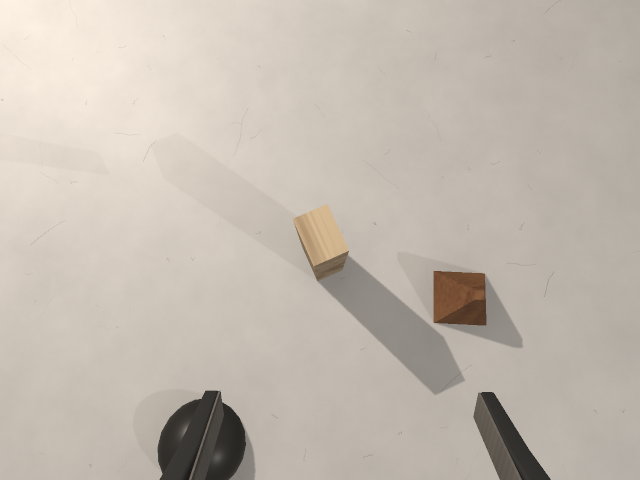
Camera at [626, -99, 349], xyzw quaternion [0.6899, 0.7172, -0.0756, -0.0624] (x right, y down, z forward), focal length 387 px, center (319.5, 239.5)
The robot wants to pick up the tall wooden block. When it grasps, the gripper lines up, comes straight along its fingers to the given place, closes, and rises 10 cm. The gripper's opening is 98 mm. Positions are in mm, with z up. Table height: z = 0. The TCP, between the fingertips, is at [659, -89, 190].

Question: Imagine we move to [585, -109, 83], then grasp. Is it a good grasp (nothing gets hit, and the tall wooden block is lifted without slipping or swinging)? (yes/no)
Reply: yes

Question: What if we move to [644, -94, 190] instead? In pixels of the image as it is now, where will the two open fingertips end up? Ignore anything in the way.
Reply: [214, 364] and [462, 365]

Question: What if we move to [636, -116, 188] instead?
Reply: [162, 340] and [404, 341]

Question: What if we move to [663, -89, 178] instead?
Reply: [229, 408] and [464, 409]

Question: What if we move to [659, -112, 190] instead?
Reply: [164, 400] and [415, 401]
